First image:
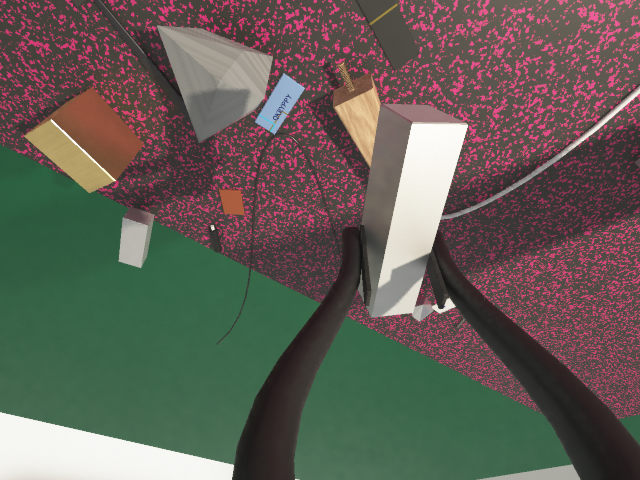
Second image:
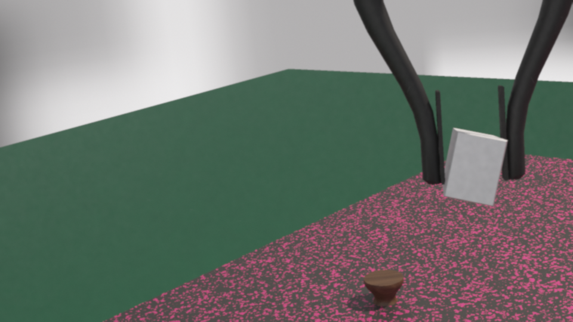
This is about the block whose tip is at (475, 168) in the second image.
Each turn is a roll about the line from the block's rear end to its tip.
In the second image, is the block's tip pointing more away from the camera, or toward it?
Toward
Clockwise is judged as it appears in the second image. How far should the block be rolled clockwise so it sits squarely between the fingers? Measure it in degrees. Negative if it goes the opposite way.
-15
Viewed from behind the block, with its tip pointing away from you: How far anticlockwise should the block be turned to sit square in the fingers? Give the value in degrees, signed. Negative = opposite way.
-15
